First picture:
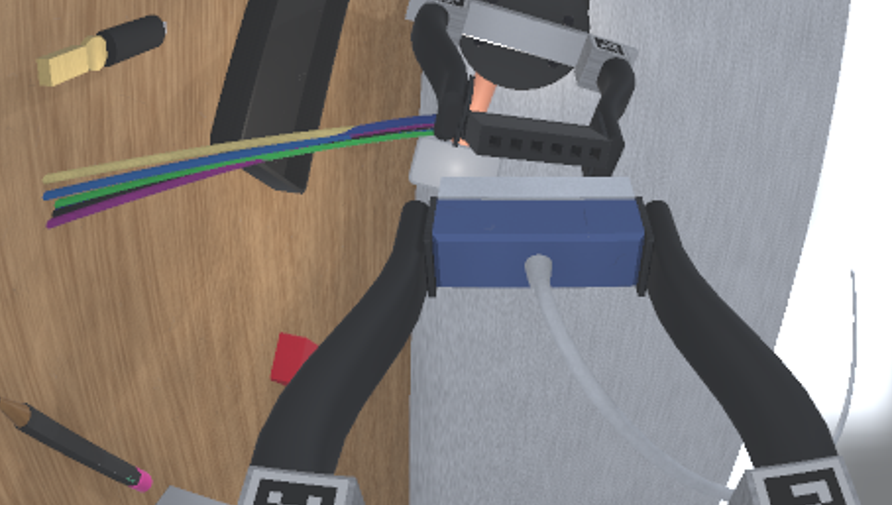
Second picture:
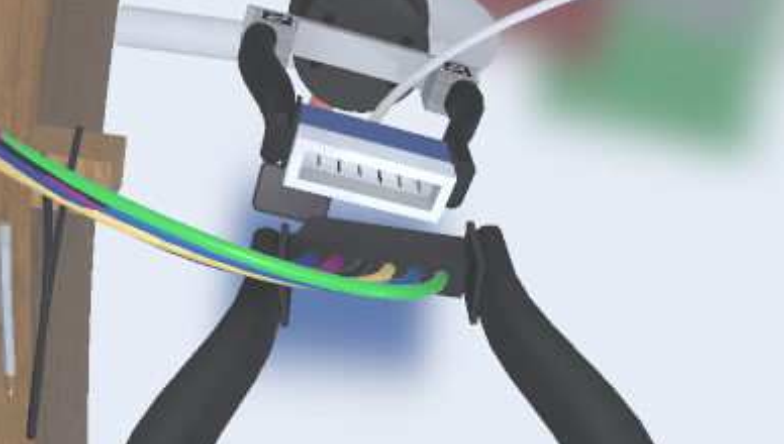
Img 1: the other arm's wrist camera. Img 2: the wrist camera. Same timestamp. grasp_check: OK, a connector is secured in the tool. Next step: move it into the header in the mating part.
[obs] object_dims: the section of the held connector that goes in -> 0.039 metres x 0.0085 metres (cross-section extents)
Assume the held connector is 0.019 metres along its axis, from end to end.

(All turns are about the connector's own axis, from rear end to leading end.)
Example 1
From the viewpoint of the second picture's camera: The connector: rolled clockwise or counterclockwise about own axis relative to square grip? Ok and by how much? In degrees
6.5 degrees clockwise
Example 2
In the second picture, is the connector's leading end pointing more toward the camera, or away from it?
Away
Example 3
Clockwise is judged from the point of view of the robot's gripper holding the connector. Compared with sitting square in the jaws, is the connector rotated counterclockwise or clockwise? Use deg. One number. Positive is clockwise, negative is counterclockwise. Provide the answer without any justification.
6.5
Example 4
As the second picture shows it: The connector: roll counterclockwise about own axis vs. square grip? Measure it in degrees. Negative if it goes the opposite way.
-6.5
